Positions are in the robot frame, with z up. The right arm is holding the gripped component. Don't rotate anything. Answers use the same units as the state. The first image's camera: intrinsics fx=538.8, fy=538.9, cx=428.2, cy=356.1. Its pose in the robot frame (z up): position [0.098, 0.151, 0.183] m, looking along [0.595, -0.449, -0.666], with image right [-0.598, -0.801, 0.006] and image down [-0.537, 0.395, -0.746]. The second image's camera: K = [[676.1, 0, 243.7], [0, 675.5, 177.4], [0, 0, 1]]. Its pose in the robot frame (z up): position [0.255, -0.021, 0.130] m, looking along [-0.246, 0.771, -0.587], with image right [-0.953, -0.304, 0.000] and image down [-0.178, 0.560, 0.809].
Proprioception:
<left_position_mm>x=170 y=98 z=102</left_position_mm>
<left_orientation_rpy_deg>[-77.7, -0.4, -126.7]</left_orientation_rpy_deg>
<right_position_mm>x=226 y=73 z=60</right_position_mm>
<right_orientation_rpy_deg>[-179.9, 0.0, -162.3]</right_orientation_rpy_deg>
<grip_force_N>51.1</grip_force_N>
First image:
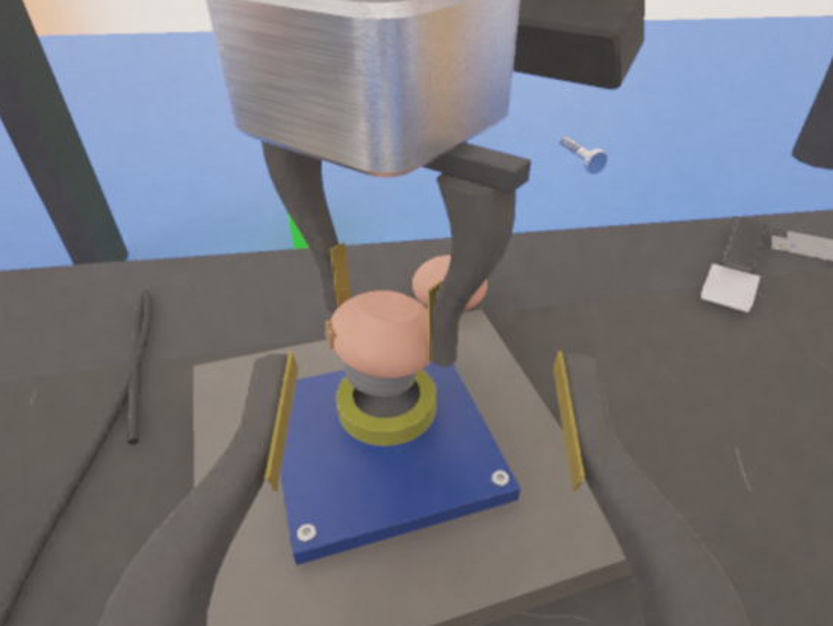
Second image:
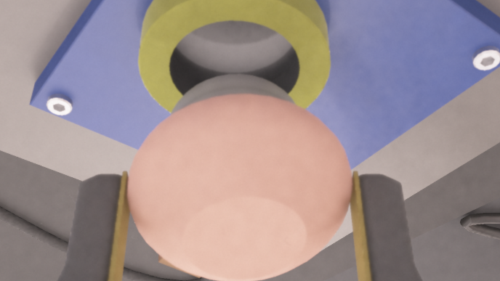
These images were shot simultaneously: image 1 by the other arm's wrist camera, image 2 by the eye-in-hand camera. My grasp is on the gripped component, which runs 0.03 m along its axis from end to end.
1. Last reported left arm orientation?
[-77.7, -0.4, -126.7]
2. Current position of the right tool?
x=226 y=73 z=60
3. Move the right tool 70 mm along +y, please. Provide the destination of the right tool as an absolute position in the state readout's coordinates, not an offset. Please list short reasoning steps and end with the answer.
Now at x=226 y=73 z=60
Move by x=0 y=70 z=0
x: 226 + 0 = 226
y: 73 + 70 = 143
z: 60 + 0 = 60
So: x=226 y=143 z=60
